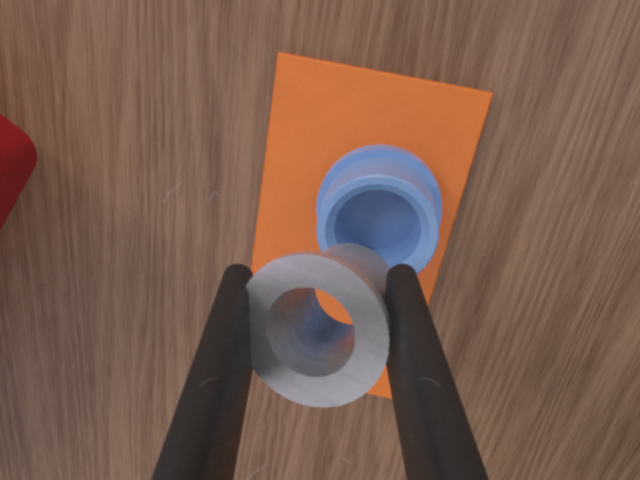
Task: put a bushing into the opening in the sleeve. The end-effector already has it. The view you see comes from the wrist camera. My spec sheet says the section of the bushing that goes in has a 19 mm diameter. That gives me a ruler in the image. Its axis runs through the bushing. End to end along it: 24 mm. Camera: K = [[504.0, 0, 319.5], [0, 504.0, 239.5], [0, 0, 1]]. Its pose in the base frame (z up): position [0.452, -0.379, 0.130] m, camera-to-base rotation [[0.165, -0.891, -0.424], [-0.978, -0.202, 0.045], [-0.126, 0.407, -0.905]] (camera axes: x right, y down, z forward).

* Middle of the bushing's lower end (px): (350, 289)
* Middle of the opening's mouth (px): (376, 234)
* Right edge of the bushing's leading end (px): (396, 297)
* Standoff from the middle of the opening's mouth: 17.9 mm
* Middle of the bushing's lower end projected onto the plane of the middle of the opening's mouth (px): (355, 251)
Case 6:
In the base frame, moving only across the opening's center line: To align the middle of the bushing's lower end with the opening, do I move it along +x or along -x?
+x
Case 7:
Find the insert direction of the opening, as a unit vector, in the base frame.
[0.00, 0.00, -1.00]
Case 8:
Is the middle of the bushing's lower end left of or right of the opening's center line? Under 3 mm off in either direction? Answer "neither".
Left
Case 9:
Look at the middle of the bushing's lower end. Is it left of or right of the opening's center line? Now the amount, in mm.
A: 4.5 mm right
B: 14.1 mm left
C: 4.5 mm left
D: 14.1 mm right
C
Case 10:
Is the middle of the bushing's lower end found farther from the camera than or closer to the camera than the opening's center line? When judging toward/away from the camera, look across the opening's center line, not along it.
Farther
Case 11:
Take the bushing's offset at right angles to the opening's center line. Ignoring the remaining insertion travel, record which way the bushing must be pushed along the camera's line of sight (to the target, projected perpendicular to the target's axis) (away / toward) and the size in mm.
Toward, 4.8 mm
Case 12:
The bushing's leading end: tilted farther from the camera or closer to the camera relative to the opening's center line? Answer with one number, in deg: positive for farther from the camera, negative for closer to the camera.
11
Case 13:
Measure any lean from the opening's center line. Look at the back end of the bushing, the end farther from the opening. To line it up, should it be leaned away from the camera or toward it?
Away
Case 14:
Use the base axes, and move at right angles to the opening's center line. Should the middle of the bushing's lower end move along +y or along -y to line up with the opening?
-y
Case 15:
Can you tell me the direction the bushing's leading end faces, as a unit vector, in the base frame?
[-0.16, -0.24, -0.96]
